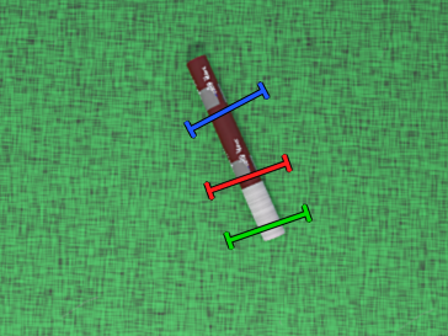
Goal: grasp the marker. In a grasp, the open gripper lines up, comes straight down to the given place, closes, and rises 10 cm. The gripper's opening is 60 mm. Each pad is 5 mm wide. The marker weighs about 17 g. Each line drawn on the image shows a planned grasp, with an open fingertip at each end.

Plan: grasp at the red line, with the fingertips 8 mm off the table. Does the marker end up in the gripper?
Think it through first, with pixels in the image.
Open fingertips: [209, 190] and [286, 163]
Way in: clear.
The fingers overlap it by 9 mm from their tips.
Width at the pads: 16 mm
Once gripped, the pads press on it head-on.
Weight: about 17 g
Center of mass: [235, 147], 23 mm horizontally from the middle of where it's gripped
The pads can hold that.
Answer: Yes
